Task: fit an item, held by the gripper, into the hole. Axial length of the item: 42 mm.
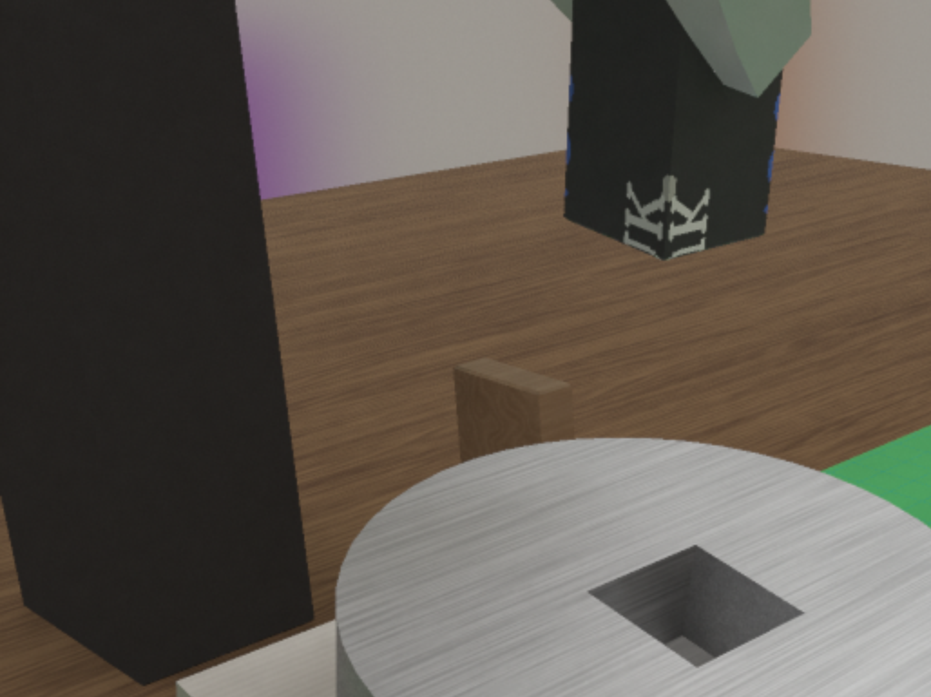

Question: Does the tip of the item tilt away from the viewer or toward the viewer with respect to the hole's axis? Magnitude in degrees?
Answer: toward, 1.5°
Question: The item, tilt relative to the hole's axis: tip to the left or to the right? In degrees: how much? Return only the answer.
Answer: right, 2.3°
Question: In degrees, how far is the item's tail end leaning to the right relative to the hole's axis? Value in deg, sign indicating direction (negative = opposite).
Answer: -2.3
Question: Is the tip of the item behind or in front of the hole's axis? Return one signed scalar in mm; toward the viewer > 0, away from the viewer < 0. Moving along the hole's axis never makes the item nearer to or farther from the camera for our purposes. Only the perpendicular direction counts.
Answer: -34
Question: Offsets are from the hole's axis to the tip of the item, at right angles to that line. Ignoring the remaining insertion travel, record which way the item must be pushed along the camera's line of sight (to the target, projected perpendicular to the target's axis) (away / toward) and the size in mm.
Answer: Toward, 34 mm
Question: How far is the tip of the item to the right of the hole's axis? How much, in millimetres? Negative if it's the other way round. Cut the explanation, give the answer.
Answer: -11
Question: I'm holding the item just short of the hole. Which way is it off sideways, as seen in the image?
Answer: Left.
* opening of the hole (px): x=696, y=602
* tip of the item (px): x=664, y=228
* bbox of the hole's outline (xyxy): [586, 544, 805, 668]
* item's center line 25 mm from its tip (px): x=678, y=46
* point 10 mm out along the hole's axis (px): x=705, y=539
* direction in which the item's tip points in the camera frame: [-0.09, 0.87, 0.49]
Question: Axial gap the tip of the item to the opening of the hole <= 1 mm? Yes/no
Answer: no
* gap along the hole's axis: 39 mm
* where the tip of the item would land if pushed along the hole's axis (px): x=635, y=471
